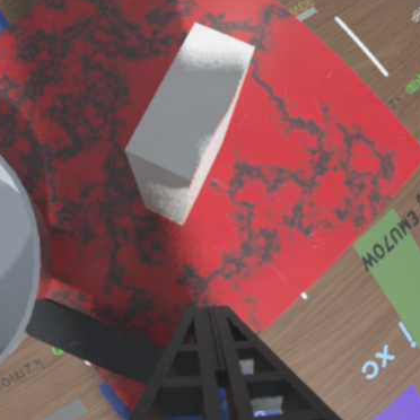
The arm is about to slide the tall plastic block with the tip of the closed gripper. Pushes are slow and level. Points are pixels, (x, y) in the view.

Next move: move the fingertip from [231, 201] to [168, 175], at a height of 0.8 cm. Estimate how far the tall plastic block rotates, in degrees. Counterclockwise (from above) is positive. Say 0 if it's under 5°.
-47
